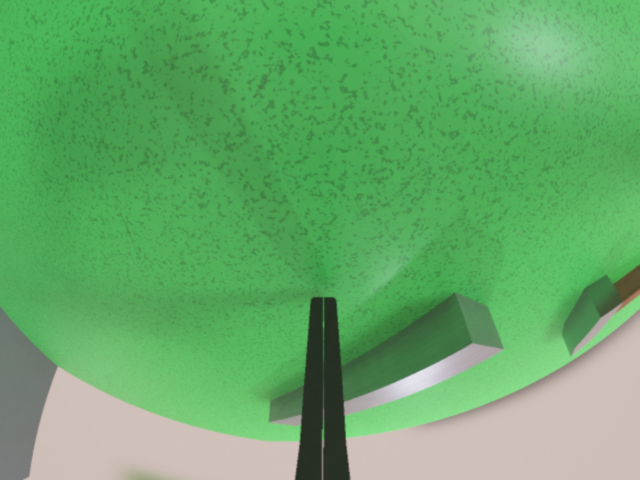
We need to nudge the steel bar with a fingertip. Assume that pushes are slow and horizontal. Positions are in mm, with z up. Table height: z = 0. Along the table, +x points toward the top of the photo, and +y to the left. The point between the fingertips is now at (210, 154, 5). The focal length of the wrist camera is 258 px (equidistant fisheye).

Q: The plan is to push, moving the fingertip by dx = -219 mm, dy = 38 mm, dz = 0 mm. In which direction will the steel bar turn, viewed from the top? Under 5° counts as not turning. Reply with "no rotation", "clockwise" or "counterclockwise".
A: counterclockwise

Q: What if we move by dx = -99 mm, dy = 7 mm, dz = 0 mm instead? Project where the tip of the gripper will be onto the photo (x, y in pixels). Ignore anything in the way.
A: (312, 376)
